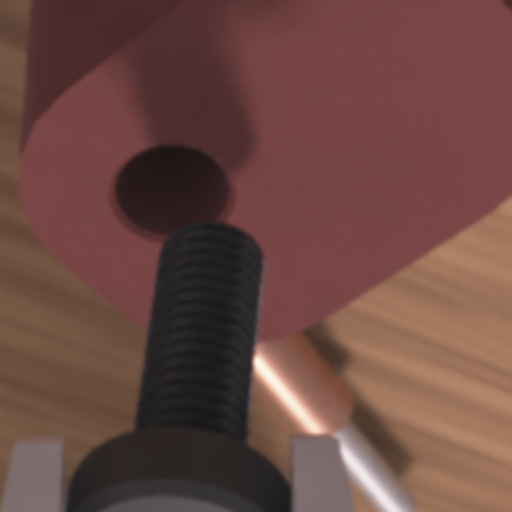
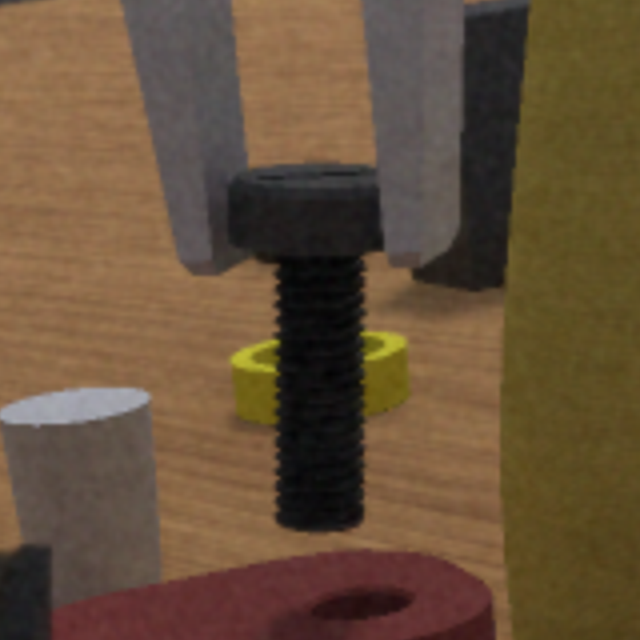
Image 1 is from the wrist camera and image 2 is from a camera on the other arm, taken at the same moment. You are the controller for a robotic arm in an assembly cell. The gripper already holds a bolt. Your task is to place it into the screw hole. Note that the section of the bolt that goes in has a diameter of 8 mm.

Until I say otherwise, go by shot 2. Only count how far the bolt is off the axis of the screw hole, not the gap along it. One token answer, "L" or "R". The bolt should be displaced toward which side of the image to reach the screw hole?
R
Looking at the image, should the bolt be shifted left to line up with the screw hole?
No
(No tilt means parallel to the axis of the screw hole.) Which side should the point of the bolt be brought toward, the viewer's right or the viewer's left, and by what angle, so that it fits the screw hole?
The viewer's right, 5.9°
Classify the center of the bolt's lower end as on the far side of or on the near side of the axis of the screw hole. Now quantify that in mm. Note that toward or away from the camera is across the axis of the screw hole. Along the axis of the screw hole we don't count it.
far side, 1.1 mm
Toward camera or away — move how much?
1.1 mm toward the camera.
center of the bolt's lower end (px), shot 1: (212, 257)
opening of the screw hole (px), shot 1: (172, 194)
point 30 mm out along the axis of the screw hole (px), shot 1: (173, 486)
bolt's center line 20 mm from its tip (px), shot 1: (187, 460)
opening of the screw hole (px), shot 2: (359, 602)
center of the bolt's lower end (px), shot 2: (319, 521)
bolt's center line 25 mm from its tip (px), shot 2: (320, 225)
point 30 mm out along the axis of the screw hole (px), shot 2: (324, 252)
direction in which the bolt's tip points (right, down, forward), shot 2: [0.01, 0.93, 0.36]
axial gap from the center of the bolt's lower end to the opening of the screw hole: 7.2 mm
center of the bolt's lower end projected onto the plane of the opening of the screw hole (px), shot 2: (327, 602)
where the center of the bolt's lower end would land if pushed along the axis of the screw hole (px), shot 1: (211, 194)
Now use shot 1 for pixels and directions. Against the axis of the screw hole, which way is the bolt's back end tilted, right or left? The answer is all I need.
left
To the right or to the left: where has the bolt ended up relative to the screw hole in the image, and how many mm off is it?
To the right, 2.9 mm
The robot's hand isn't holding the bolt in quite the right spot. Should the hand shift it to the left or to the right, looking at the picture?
It should shift it to the left.
